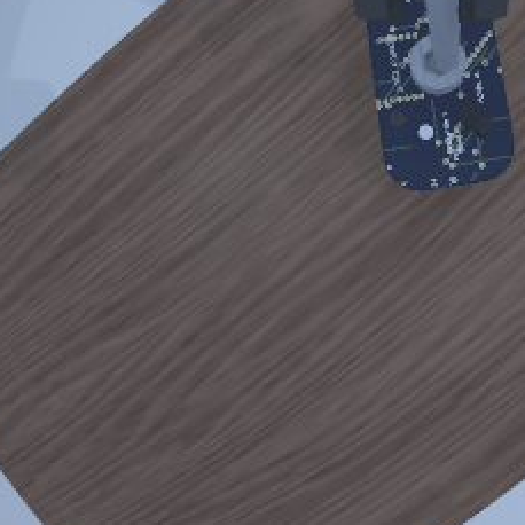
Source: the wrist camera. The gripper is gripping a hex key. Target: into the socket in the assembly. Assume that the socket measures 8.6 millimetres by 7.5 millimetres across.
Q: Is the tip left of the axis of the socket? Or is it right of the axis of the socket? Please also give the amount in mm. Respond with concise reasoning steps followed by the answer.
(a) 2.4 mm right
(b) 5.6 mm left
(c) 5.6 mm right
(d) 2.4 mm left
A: Tip at (446, 60), socket at (438, 60)
Gap along the axis ≈ 1.4 mm
Pushed straight in, it lands at (446, 61)
Its miss has a component of 8.3 px right
Scale that way ≈ 3.41 px/mm
Offset = 8.3 / 3.41 = 2.4 mm
So: a
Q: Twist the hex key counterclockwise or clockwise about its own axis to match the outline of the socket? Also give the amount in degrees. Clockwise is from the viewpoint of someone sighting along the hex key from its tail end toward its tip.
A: clockwise, 5°
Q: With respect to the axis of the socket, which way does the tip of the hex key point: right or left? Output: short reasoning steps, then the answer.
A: Tip at (446, 60)
50 mm back along its center line: (441, 1)
If it were straight, that would be at (452, 8)
The difference has a component of 10.2 px left
At about 4.71 px/mm, that's 10.2 / 4.71 = 2.2 mm
Its tail end leans asin(2.2 / 50) = 3° that way, so its tip points right
So: right
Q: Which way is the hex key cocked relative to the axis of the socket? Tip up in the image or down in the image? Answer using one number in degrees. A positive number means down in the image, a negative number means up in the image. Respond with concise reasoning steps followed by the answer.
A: Tip at (446, 60)
50 mm back along its center line: (441, 1)
If it were straight, that would be at (452, 8)
The difference has a component of 6.8 px up in the image
At about 4.48 px/mm, that's 6.8 / 4.48 = 1.5 mm
Its tail end leans asin(1.5 / 50) = 2° that way, so its tip points down in the image
So: 2
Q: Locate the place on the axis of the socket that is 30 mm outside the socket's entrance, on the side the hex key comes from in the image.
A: (439, 33)
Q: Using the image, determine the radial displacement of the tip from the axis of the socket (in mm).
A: 2.4 mm
